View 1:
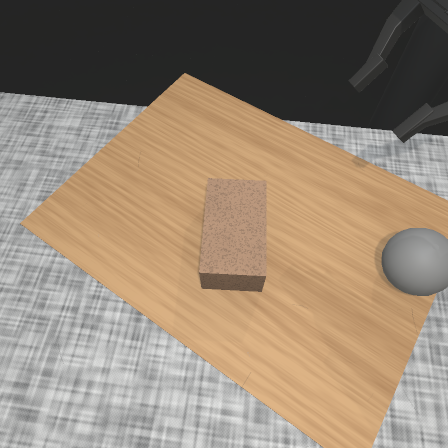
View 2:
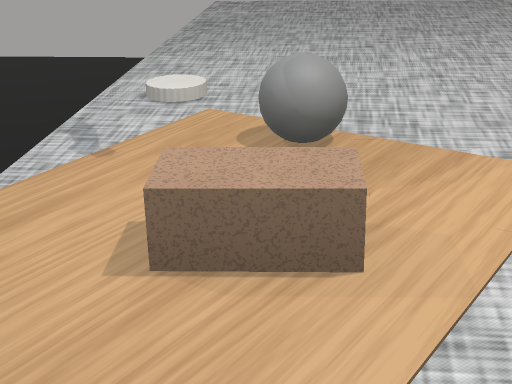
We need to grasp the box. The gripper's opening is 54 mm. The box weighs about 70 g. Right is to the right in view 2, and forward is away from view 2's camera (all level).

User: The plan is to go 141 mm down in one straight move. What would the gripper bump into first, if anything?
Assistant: The table
